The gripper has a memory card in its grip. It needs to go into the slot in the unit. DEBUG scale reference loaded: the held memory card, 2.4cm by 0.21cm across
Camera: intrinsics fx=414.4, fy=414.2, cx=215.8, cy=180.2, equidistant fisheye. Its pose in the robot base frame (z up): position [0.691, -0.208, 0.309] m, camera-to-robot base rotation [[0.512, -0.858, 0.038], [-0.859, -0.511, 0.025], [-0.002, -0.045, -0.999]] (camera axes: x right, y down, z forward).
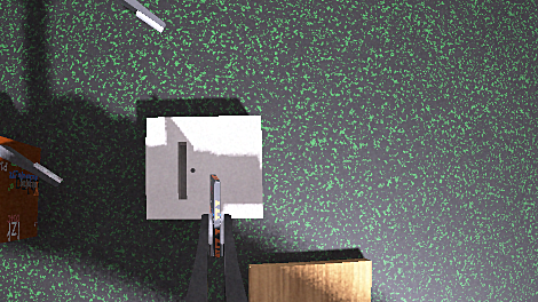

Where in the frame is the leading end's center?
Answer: [212, 205]

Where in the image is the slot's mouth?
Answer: [182, 170]

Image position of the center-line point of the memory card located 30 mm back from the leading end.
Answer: [216, 219]

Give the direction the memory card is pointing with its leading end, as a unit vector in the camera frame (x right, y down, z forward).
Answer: [-0.05, -0.08, 1.00]

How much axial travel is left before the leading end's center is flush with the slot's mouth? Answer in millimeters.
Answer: Unclear when looking along the axis: about 8 to 27 mm. A look from the side would help.

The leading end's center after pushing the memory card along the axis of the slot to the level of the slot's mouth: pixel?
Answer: [213, 204]

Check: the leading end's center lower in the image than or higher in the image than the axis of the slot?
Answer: lower

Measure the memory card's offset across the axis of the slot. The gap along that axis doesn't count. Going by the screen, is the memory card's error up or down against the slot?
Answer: The error is down on the screen.

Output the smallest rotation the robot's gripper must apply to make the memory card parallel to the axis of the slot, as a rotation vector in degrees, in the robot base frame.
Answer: [-6, 5, 0]

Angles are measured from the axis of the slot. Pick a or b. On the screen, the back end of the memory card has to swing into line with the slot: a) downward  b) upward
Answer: b

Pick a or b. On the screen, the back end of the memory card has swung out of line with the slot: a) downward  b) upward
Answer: a

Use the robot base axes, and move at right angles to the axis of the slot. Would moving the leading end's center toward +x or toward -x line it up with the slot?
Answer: +x

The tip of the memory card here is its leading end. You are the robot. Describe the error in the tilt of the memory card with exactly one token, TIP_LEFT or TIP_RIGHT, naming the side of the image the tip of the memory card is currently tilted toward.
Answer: TIP_LEFT

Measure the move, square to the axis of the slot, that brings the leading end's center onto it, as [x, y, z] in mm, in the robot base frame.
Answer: [6.0, 19.4, 0.0]

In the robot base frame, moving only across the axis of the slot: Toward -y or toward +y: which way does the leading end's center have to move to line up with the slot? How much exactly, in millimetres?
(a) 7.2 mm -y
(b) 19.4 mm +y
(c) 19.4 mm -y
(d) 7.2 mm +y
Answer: b
